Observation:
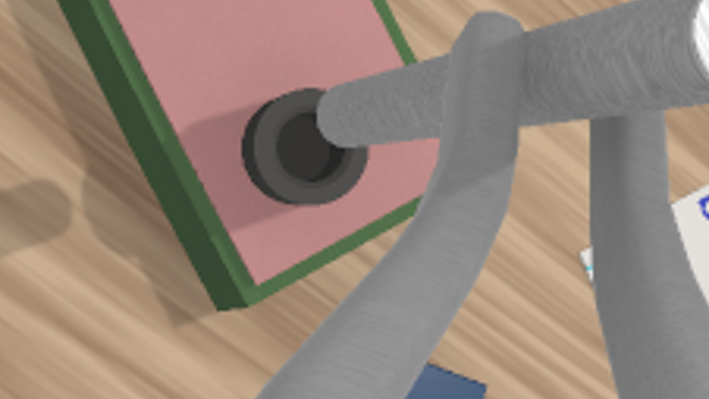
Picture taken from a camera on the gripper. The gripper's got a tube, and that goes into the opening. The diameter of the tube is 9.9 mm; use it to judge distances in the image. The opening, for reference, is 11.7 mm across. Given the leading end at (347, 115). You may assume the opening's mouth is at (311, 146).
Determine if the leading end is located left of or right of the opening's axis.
right
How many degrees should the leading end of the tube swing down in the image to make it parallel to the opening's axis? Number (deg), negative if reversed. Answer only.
0.2
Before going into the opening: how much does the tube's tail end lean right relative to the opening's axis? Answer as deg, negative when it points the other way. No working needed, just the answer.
2.7
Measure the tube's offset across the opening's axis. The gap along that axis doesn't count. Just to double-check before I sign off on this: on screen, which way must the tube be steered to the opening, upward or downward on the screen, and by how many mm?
Downward, 4 mm
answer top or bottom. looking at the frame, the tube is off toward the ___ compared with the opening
top
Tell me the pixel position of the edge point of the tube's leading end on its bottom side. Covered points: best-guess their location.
(347, 147)
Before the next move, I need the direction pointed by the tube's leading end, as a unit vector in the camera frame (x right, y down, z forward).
[-0.38, 0.15, 0.91]
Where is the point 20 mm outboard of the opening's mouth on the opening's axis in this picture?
(335, 142)
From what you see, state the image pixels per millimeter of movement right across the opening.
5.9
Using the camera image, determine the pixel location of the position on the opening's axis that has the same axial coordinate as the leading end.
(336, 142)
